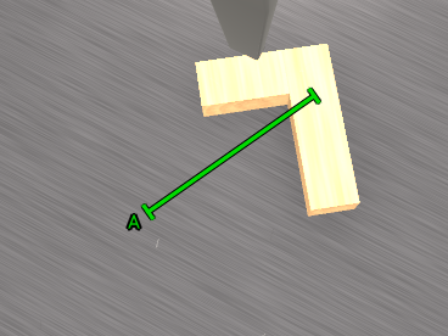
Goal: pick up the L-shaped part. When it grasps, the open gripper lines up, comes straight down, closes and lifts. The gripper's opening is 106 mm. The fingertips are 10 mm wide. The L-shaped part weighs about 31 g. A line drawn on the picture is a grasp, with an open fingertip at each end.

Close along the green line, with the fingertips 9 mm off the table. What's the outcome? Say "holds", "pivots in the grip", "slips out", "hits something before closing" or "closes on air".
hits something before closing
